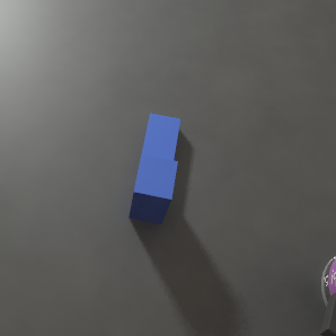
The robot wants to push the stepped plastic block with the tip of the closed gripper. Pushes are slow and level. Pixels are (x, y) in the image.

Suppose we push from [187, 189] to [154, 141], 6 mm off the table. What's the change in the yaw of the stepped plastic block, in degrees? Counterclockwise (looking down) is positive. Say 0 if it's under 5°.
28
